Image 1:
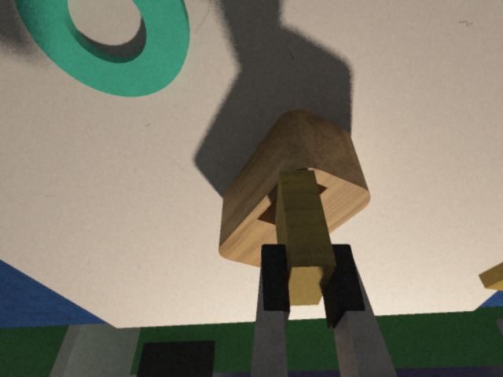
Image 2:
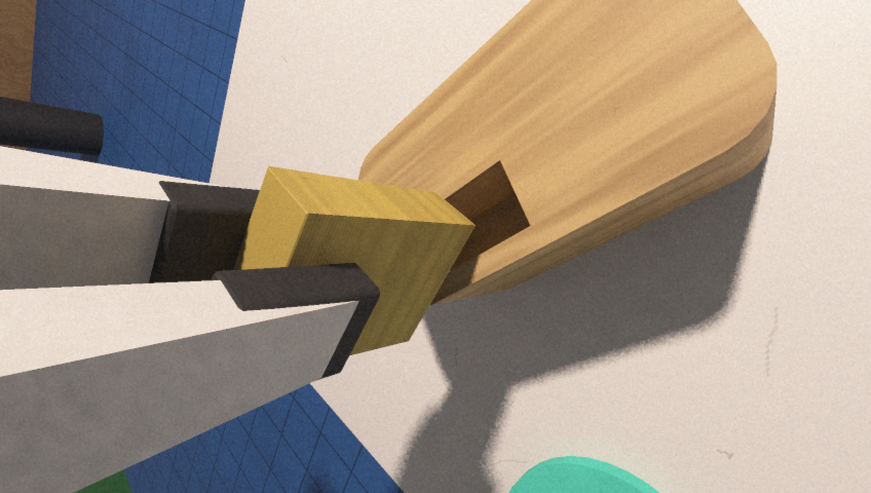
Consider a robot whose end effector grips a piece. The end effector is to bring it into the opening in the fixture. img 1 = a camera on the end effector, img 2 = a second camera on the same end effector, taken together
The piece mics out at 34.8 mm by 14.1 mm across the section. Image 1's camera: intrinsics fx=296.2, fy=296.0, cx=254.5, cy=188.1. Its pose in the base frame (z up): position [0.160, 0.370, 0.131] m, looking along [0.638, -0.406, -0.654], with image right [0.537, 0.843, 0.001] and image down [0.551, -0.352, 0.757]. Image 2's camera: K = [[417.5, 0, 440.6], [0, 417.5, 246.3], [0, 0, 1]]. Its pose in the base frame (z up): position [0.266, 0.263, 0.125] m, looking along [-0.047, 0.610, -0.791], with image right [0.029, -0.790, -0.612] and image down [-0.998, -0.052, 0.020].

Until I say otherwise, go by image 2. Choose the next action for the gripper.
Twist the piece 28° clockwise, as seen from its tail end. Move the piece 9 mm toward the top of the picture and 7 mm toward the viewer. Then slide it straight in.
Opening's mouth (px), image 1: (290, 204)
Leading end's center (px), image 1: (292, 197)
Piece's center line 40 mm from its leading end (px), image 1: (306, 283)
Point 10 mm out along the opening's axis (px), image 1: (291, 221)
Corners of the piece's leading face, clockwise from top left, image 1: (279, 170), (313, 169), (303, 219), (274, 220)
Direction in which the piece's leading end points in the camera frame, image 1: [-0.04, -0.76, 0.65]
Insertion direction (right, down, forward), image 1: [0.00, -0.76, 0.65]
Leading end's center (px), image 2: (422, 268)
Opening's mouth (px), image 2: (453, 231)
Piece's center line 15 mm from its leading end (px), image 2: (376, 271)
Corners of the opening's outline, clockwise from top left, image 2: (392, 235), (499, 159), (530, 225), (413, 292)
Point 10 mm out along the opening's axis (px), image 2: (427, 231)
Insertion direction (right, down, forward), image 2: [0.61, -0.02, 0.79]
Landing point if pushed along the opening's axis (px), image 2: (433, 267)
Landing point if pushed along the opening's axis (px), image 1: (291, 189)
